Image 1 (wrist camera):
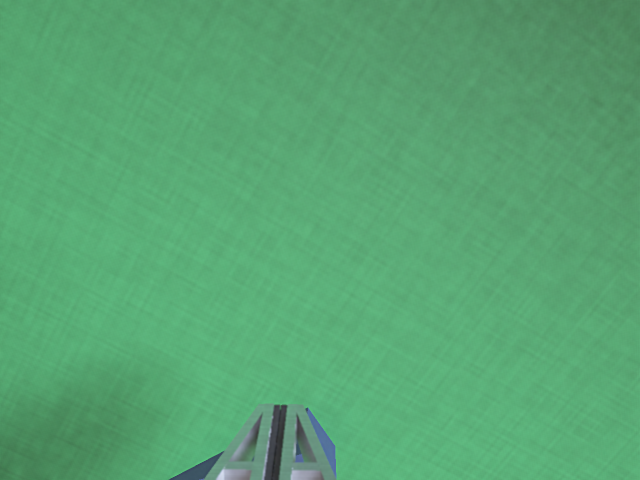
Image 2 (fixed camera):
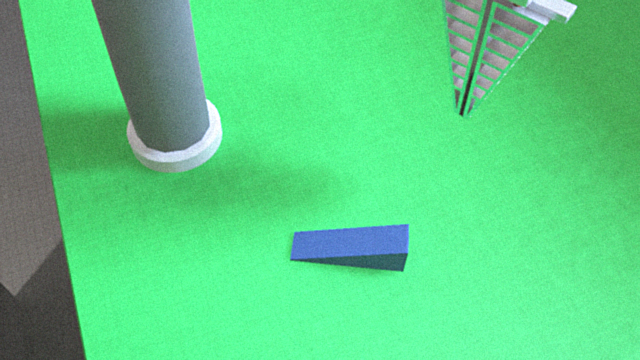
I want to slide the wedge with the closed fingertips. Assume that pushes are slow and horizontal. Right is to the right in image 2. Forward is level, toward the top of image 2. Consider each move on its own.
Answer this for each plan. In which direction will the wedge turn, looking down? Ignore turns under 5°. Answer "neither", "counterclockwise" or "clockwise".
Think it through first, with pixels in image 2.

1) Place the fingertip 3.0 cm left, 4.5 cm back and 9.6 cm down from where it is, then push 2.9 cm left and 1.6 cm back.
Center of mass: [364, 247]
Path: [414, 223] to [383, 239]
Looking along the push, its line passes 0.1 cm left of the center of mass.
The fingertip meets that side 55° from head-on, so it slides along it, and the force ends up left of the center of mass.
That turns it clockwise.
Answer: clockwise

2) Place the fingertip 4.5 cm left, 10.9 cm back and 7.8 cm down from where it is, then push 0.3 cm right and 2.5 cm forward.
Center of mass: [364, 247]
Path: [406, 280] to [407, 252]
Looking along the push, its line passes 3.5 cm right of the center of mass.
Pushing on the right turns it counterclockwise.
Answer: counterclockwise

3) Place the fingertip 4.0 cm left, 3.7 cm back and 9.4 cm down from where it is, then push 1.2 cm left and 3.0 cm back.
Center of mass: [364, 247]
Path: [402, 214] to [391, 245]
Looking along the push, its line passes 2.1 cm left of the center of mass.
Pushing on the left turns it clockwise.
Answer: clockwise
